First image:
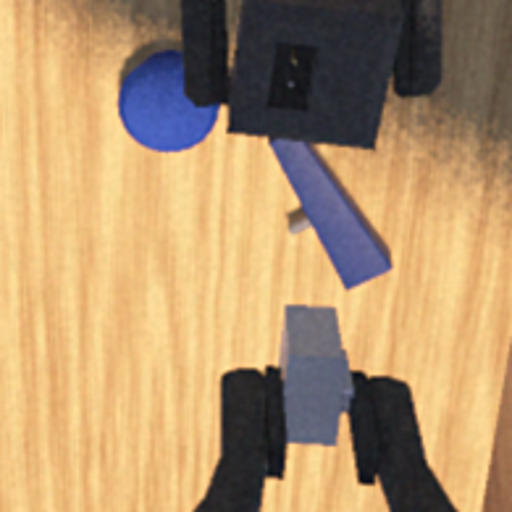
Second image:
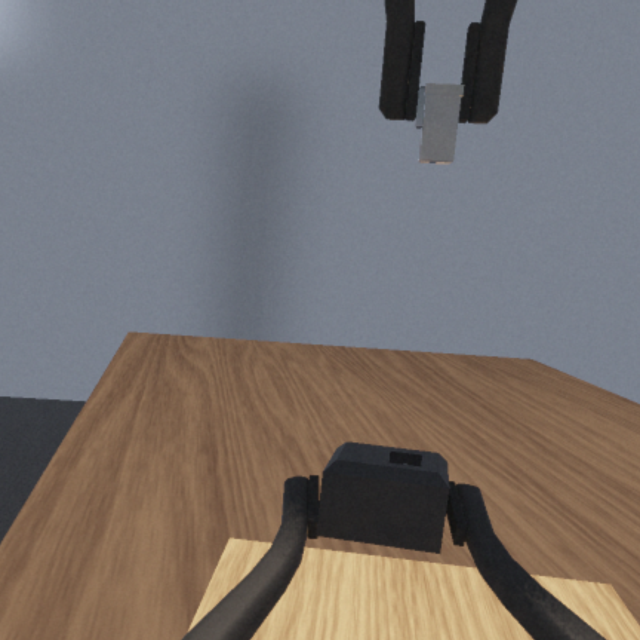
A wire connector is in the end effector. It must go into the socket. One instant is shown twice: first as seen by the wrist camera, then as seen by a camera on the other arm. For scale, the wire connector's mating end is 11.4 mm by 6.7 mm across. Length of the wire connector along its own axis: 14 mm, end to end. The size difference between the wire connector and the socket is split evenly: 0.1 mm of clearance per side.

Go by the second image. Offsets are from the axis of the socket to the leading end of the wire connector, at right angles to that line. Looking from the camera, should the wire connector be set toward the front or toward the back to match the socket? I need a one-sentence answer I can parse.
It should be set toward the front.
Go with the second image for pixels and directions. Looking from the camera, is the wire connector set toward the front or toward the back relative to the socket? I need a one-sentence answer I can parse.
It is set toward the back.
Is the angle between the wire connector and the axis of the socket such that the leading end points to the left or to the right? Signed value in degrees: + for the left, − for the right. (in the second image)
-1
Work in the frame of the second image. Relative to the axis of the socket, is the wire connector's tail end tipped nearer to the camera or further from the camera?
Nearer
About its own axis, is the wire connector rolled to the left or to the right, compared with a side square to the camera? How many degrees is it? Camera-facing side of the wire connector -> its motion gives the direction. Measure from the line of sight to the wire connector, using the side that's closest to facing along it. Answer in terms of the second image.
3° right
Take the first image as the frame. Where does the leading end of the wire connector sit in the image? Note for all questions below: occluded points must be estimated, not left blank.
(306, 342)
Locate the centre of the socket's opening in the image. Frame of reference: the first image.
(293, 77)
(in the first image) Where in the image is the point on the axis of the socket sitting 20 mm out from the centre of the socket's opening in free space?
(296, 135)
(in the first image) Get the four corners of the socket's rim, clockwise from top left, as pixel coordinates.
(277, 42), (320, 47), (308, 111), (266, 106)
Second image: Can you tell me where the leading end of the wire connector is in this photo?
(434, 162)
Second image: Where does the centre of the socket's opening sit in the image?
(405, 458)
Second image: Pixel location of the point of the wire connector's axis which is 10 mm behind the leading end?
(440, 110)
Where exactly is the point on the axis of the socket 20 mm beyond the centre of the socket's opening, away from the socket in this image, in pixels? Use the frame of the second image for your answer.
(417, 364)
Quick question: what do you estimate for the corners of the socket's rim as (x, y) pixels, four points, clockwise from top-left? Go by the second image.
(390, 451), (422, 455), (421, 466), (387, 462)
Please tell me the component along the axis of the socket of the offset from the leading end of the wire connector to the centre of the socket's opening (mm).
60.8
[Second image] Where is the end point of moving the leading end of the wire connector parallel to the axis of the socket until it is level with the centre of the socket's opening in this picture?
(400, 449)
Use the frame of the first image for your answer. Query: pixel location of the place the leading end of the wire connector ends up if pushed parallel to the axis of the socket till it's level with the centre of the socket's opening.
(293, 126)
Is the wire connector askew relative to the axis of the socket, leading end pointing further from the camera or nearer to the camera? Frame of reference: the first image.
Further
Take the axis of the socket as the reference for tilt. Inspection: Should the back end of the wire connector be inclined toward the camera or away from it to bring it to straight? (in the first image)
The back end should be inclined 5° away from the camera.
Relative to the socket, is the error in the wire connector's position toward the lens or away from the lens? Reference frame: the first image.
Away from the lens
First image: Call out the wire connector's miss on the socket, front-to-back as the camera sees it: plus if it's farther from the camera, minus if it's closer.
+9.0 mm
